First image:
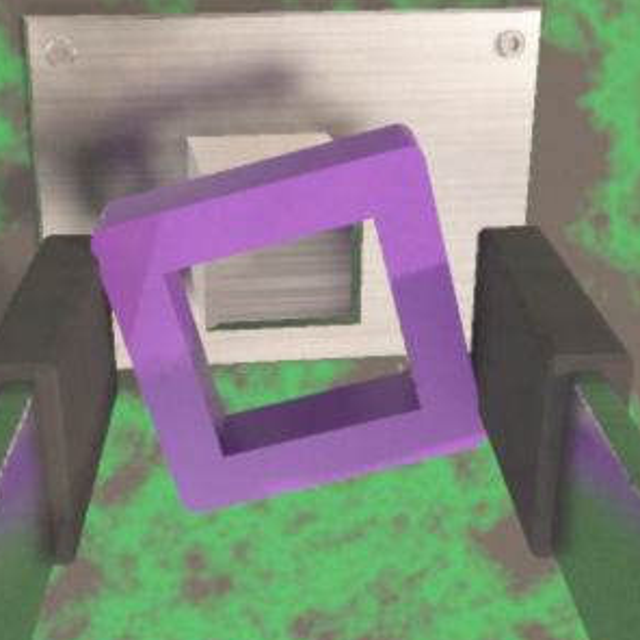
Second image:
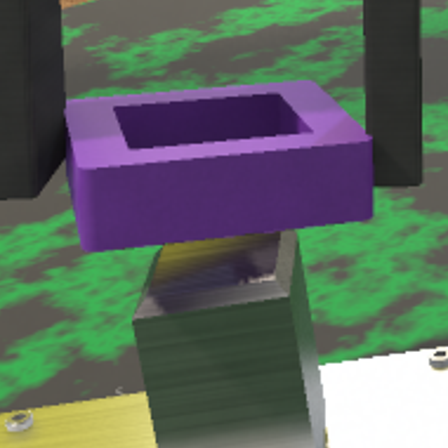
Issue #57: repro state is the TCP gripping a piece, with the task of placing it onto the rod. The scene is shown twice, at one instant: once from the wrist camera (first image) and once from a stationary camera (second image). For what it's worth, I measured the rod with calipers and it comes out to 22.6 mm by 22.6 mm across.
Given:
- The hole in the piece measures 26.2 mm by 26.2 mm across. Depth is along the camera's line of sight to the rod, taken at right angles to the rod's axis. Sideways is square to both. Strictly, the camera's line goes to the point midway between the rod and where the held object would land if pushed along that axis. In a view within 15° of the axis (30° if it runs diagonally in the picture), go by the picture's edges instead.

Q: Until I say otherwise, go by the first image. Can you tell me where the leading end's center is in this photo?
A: [292, 307]
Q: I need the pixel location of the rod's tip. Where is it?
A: [285, 255]
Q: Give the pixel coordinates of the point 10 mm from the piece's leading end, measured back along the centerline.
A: [294, 337]
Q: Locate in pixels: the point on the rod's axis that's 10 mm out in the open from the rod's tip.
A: [296, 275]
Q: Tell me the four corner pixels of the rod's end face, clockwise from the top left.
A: [217, 191], [352, 187], [350, 316], [220, 322]
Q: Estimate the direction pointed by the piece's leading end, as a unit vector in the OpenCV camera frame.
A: [0.01, -0.41, 0.91]
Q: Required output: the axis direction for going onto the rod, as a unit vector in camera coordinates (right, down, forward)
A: [-0.11, -0.34, 0.93]
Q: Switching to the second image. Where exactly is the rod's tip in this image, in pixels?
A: [216, 261]
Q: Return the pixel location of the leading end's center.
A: [212, 194]
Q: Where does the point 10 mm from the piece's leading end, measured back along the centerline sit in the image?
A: [209, 130]
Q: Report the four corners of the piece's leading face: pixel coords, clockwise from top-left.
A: [65, 171], [314, 147], [377, 220], [82, 255]
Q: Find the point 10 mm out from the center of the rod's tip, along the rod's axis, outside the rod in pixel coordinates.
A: [205, 199]
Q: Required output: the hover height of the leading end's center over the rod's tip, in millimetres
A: 8.9 mm
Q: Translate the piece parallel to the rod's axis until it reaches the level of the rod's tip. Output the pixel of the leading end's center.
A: [221, 248]
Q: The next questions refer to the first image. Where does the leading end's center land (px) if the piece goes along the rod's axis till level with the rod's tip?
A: [283, 288]
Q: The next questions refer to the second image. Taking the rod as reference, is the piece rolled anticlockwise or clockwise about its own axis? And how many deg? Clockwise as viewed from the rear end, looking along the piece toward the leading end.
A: anticlockwise, 15 deg
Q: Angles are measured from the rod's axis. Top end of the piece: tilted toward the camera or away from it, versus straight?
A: Away
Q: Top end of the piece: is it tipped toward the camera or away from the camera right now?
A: away
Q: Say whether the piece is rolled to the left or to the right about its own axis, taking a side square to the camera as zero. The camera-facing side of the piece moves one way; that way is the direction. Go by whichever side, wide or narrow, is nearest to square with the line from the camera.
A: right
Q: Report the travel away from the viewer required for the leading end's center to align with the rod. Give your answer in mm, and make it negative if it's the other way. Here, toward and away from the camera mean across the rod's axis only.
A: -4.5
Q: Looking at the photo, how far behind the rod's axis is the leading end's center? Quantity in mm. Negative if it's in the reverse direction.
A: 4.5
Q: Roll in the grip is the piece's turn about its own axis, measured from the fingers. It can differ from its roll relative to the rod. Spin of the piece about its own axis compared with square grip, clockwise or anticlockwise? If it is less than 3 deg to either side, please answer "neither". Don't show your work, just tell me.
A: anticlockwise
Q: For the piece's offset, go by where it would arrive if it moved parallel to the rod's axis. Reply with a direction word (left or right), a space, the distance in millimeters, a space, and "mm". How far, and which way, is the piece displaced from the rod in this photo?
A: right 1.1 mm
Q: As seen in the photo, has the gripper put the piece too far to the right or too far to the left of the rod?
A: It has put it too far to the right.
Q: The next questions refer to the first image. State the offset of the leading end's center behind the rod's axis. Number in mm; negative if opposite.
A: 4.0
